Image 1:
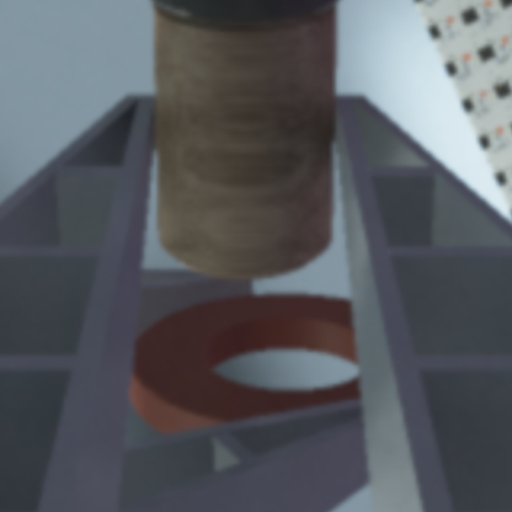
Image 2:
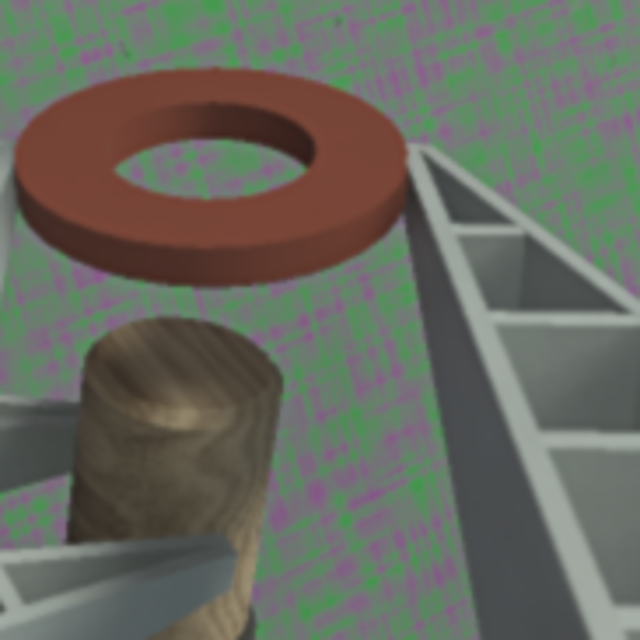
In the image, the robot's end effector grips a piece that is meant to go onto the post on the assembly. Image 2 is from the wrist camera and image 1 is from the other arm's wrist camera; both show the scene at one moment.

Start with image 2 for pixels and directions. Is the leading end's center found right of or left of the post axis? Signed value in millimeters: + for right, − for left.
0.2
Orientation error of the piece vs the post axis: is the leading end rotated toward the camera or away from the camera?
away
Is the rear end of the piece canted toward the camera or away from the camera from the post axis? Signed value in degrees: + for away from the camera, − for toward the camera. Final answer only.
-4
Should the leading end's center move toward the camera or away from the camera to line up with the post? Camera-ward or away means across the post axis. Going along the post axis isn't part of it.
toward
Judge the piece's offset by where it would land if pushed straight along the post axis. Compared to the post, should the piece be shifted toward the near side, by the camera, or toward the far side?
Toward the near side, 5.9 mm.
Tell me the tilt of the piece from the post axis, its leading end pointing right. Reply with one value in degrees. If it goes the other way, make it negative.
7
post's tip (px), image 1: [245, 242]
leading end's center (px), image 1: [288, 351]
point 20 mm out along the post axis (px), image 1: [245, 402]
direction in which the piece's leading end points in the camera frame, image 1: [0.00, -0.98, -0.20]
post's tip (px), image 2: [185, 361]
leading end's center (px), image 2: [210, 186]
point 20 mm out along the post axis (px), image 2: [210, 167]
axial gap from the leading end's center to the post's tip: 15.5 mm
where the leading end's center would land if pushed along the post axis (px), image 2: [191, 330]
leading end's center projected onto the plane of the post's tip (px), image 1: [289, 229]
